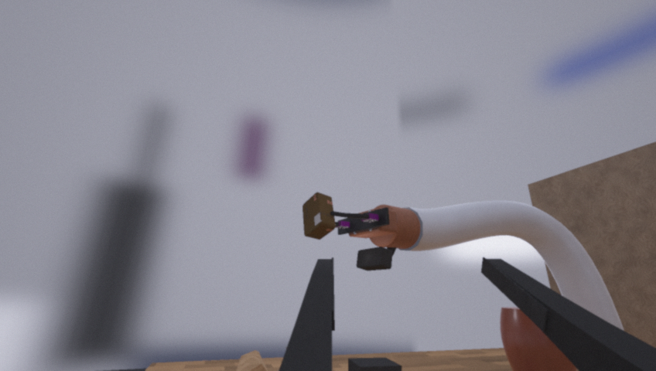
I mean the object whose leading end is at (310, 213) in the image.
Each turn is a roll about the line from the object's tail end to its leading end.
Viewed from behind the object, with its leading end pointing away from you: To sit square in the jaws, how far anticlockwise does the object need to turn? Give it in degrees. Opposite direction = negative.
18
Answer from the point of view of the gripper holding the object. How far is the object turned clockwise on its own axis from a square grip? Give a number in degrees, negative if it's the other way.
18
